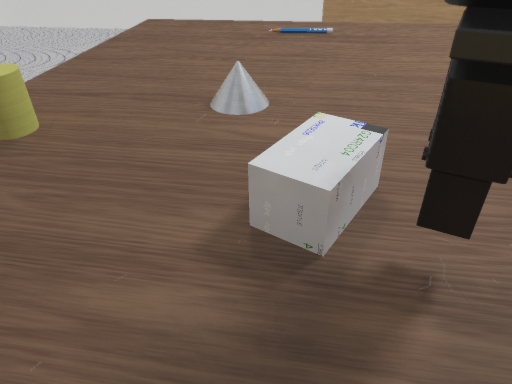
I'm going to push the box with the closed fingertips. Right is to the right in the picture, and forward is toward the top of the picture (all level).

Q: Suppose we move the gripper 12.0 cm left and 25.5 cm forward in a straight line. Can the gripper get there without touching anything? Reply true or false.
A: false
